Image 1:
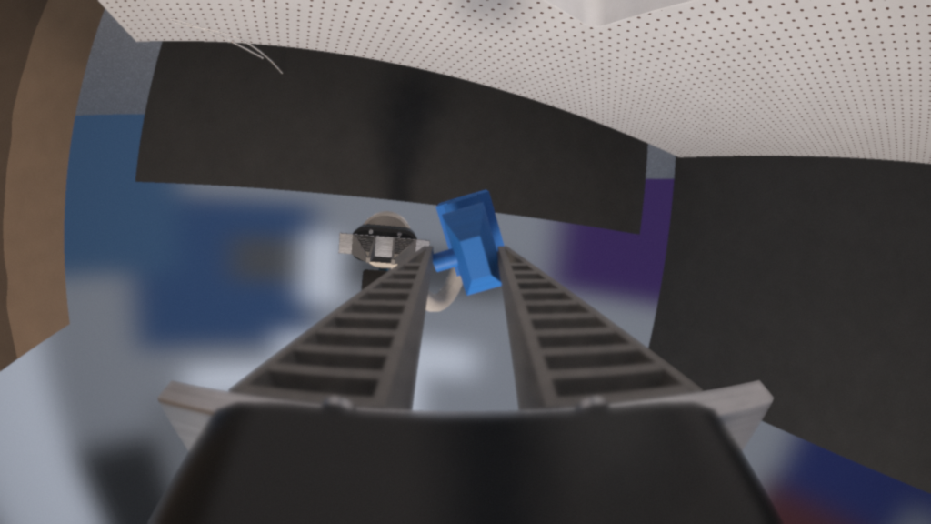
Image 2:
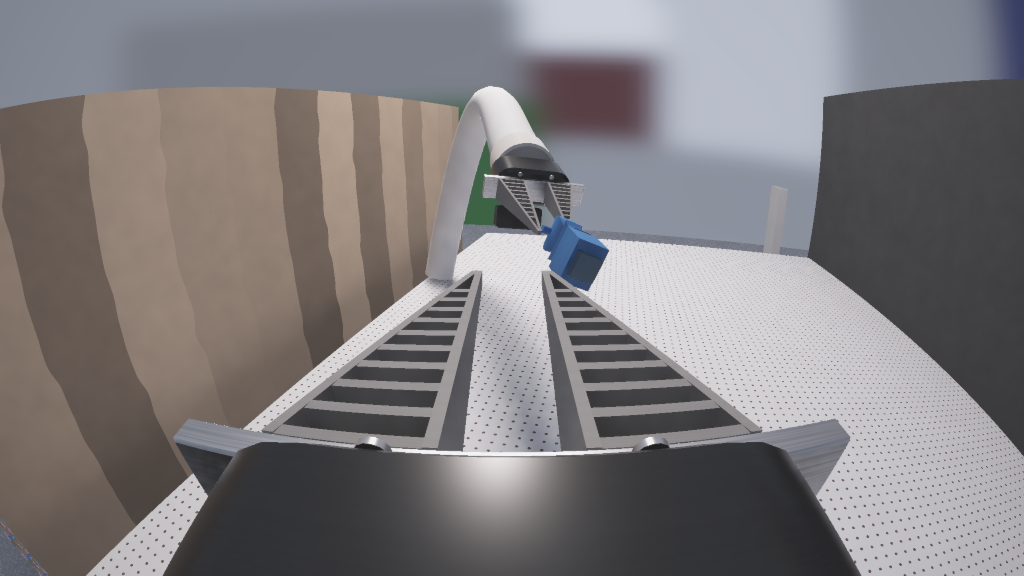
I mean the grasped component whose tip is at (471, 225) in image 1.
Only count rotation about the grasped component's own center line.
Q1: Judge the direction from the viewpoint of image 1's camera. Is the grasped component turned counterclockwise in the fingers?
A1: Yes
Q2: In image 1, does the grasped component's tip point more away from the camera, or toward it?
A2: Away
